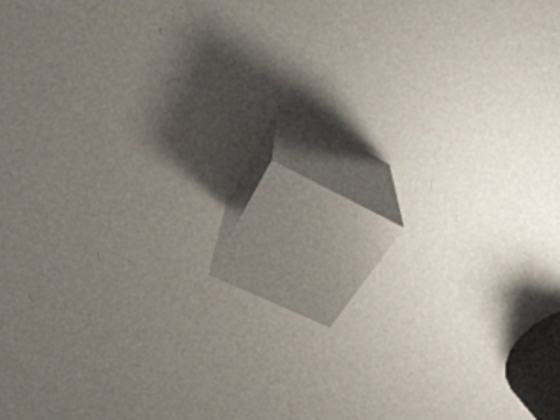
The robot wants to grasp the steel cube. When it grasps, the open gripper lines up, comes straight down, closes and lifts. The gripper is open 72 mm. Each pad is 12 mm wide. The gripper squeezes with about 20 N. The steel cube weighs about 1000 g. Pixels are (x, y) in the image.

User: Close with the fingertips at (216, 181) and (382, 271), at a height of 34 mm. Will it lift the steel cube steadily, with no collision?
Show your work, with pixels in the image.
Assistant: Way in: clear.
The fingers overlap it by 16 mm from their tips.
Width at the pads: 50 mm
Once gripped, the pads press on it head-on.
Weight: about 1000 g
Center of mass: (304, 216), 1 mm horizontally from the middle of where it's gripped
The pads can hold that.
Answer: Yes.
